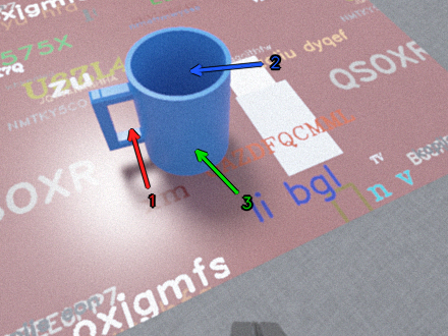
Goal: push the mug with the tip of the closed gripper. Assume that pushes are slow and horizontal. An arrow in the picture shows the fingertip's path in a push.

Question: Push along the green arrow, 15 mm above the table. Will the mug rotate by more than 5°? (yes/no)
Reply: no
